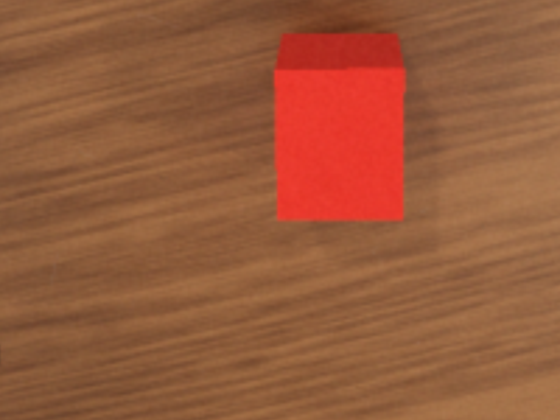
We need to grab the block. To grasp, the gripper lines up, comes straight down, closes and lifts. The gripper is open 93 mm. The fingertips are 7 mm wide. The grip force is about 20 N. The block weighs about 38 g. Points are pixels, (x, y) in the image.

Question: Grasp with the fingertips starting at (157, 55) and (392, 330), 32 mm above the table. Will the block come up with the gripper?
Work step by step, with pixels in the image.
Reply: Way in: clear.
The fingers overlap it by 3 mm from their tips.
They meet a corner or a slope.
That's too steep for friction to hold.
Answer: No
